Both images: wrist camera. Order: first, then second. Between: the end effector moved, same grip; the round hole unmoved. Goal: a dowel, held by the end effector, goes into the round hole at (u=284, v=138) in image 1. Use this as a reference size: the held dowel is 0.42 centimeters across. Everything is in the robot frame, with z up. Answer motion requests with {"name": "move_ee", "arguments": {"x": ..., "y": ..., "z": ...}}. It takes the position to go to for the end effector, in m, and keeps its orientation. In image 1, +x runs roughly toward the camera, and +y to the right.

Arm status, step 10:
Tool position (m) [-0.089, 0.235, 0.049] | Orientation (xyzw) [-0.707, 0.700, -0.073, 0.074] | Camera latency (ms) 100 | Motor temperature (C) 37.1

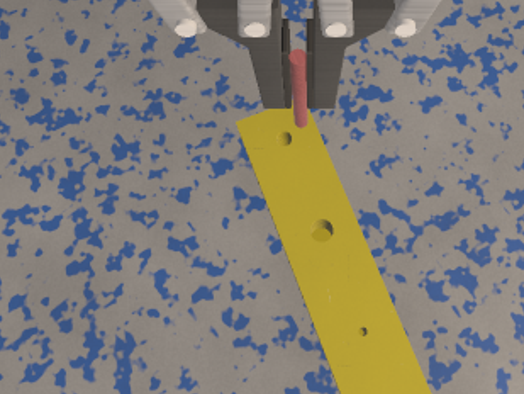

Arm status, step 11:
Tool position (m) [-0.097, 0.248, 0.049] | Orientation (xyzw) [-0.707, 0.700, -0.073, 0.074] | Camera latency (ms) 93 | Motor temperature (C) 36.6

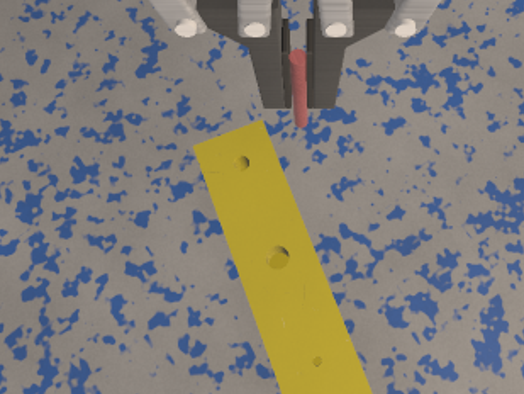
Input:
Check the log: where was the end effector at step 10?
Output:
[-0.089, 0.235, 0.049]
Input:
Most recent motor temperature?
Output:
36.6 C
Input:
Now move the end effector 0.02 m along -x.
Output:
{"name": "move_ee", "arguments": {"x": -0.117, "y": 0.248, "z": 0.049}}
